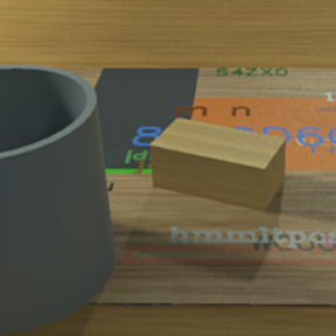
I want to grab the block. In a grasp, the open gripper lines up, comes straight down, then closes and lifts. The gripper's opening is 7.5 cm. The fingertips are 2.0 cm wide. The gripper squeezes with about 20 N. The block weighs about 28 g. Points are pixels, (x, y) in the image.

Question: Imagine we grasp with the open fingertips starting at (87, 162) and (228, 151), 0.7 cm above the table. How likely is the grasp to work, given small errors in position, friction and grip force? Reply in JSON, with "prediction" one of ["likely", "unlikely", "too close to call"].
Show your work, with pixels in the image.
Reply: Way in: a finger hits the block at (231, 130).
Answer: {"prediction": "unlikely"}
